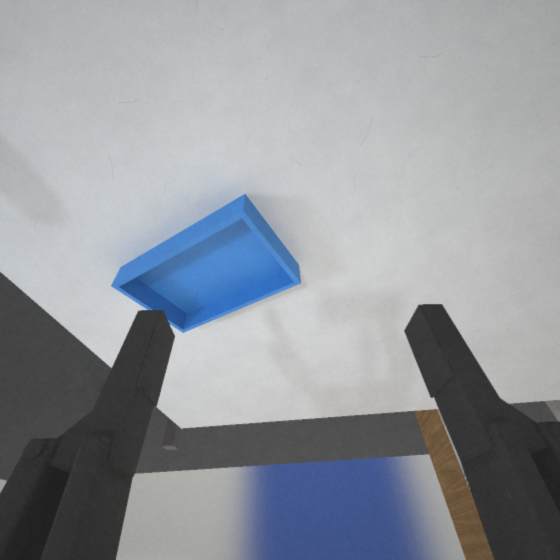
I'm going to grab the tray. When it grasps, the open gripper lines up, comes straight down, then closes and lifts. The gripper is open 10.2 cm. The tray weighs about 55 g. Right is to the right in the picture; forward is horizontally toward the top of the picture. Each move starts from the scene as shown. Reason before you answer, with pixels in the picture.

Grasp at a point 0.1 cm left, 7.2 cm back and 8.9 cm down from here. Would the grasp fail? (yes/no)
Open fingertips: (218, 285) and (342, 283)
Their height above the table: 1.9 cm
Way in: clear.
The fingers overlap it by 0.3 cm from their tips.
Width at the pads: 2.8 cm
Once gripped, the pads press on it about 20° from head-on.
Weight: about 55 g
Center of mass: (209, 271), 6.4 cm horizontally from the middle of where it's gripped
The pads can hold that.
Answer: no

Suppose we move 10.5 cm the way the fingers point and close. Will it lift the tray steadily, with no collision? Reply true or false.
Open fingertips: (206, 195) and (356, 193)
Their height above the table: 0.3 cm
Way in: clear.
The fingers overlap it by 1.9 cm from their tips.
They only catch its edge, so the first finger pushes it aside.
Answer: false

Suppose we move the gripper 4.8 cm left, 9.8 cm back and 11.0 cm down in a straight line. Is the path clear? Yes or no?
Path of the gripper's tip: (291, 320) to (229, 288)
Height above the table: 10.8 cm to -0.2 cm
After 12.2 cm, a finger hits the tray at (298, 284).
Answer: No
